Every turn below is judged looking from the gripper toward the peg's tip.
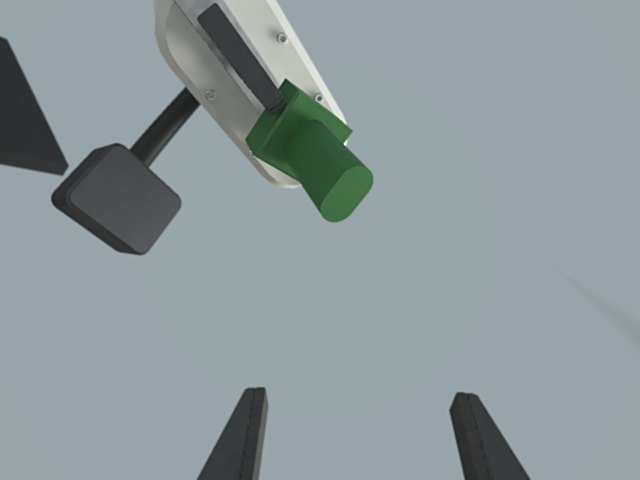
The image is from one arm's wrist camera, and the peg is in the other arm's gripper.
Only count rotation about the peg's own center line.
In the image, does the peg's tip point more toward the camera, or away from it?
Toward
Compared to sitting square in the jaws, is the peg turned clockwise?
Yes
